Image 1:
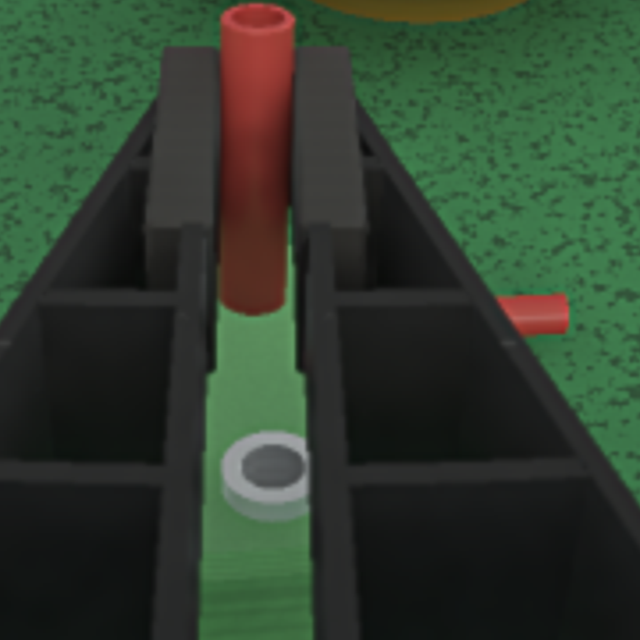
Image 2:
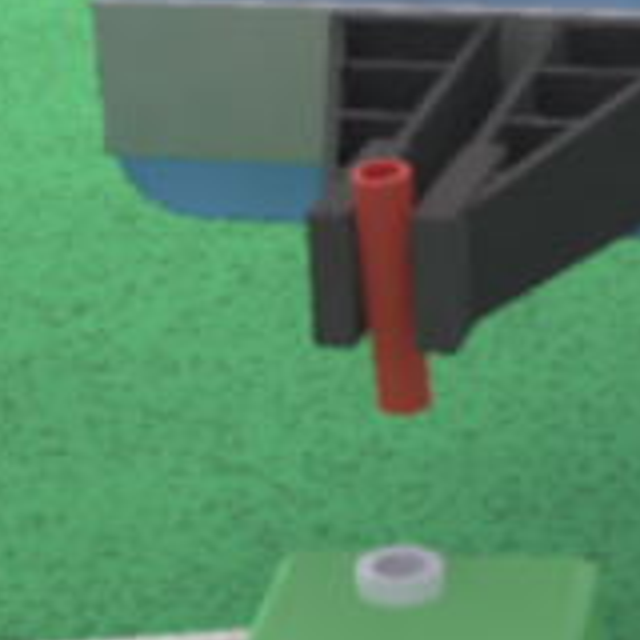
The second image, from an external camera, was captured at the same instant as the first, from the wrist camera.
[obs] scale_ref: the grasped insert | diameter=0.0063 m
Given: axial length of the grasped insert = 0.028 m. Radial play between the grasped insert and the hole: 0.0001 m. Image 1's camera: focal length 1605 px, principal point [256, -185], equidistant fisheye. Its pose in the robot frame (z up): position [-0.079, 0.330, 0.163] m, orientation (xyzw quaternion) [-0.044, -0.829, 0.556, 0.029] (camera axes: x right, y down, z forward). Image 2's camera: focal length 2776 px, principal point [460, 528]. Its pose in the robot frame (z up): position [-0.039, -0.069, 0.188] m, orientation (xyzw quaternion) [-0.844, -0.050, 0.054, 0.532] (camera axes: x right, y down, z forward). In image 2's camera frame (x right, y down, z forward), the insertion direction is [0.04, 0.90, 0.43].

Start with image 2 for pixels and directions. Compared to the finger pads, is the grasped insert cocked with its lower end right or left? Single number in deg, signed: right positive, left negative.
1
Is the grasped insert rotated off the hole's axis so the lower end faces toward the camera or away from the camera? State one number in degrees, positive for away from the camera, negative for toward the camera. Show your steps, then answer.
Lower end at [404, 402]
20 mm back along its center line: [387, 241]
If it were straight, that would be at [396, 233]
The difference has a component of 6.6 px toward the camera
At about 3.05 px/mm, that's 6.6 / 3.05 = 2.2 mm
Its upper end leans asin(2.2 / 20) = 6° that way, so its lower end points away from the camera
So: 6
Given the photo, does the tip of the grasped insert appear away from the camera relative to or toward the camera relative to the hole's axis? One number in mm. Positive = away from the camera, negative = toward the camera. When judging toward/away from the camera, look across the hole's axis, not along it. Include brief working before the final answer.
Image 2: lower end at [404, 402], hole at [399, 565]
Image 1: lower end at [252, 297], hole at [273, 466]
Let g be the gap along the axis, d the offset away from image 2's camera, and s the offset to the right in image 2
s ≈ 1.5 mm
In image 2 it looks 18.2 mm out along the axis: 0.9 g + 0.44 d = 18.2
In image 1 it looks 15.8 mm out along the axis: 0.7 g - 0.68 d - 0.21 s = 15.8
Solving: g = 21.2 mm, d = -1.9 mm
So: -1.9
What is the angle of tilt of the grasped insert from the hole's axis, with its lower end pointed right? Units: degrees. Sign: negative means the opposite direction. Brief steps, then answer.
Lower end at [404, 402]
20 mm back along its center line: [387, 241]
If it were straight, that would be at [396, 233]
The difference has a component of 8.8 px left
At about 9.17 px/mm, that's 8.8 / 9.17 = 1.0 mm
Its upper end leans asin(1.0 / 20) = 3° that way, so its lower end points right
So: 3
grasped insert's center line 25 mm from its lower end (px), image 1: [257, 53]
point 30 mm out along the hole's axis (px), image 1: [275, 231]
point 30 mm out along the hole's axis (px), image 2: [387, 324]
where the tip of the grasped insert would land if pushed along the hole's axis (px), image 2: [413, 571]
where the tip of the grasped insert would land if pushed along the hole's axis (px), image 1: [253, 457]
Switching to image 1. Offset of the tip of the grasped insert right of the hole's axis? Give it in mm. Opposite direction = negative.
-2.0
